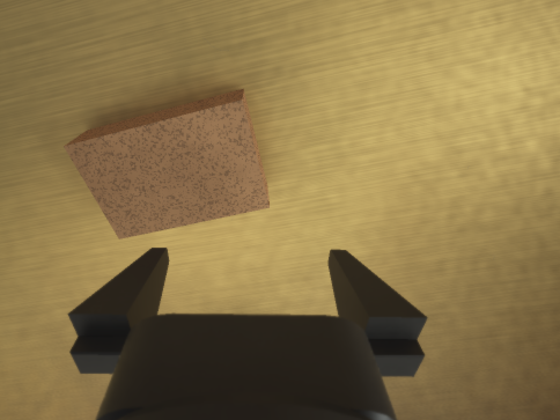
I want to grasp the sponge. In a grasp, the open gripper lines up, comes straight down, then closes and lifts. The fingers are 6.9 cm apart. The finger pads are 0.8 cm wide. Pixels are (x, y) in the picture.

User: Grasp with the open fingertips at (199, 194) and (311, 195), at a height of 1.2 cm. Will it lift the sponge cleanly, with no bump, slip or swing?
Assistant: No.
